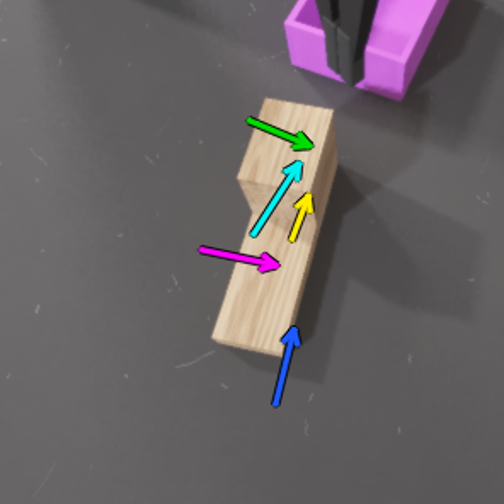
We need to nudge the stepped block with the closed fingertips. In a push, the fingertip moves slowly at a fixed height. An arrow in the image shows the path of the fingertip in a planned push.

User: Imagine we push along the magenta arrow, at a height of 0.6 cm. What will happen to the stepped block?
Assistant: It slides, and turns counterclockwise by about 25° (seen from above).

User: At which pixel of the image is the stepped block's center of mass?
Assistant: (286, 200)

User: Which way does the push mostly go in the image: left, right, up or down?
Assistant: right

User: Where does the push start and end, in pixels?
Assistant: From (201, 249) to (276, 265)
